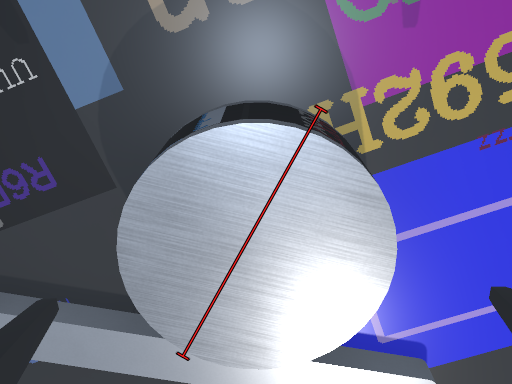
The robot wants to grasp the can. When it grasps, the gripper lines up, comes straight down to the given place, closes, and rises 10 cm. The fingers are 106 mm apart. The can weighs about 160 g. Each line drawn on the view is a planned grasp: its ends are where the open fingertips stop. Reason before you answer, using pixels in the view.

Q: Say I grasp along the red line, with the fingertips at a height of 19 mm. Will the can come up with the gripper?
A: Open fingertips: (182, 356) and (321, 109)
Way in: clear.
The fingers overlap it by 16 mm from their tips.
Width at the pads: 84 mm
Once gripped, the pads press on it head-on.
Weight: about 160 g
Center of mass: (256, 234), 3 mm horizontally from the middle of where it's gripped
The pads can hold that.
Answer: Yes.
